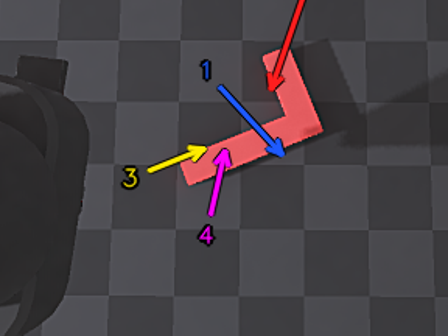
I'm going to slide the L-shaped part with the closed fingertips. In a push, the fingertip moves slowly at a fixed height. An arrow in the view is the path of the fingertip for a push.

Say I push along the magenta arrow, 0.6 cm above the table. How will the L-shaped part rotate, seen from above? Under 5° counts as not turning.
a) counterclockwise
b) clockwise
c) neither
b
